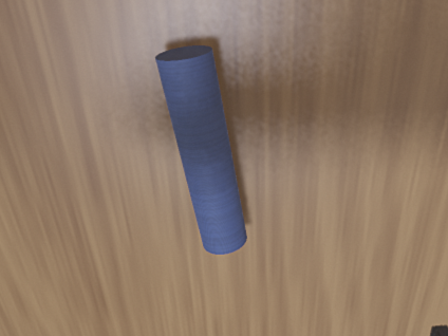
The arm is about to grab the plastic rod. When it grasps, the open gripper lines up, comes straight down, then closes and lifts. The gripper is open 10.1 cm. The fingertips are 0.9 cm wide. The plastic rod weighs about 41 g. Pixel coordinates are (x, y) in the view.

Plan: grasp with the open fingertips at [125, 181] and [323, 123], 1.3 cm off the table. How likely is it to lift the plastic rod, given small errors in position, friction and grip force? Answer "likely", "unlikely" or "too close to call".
too close to call
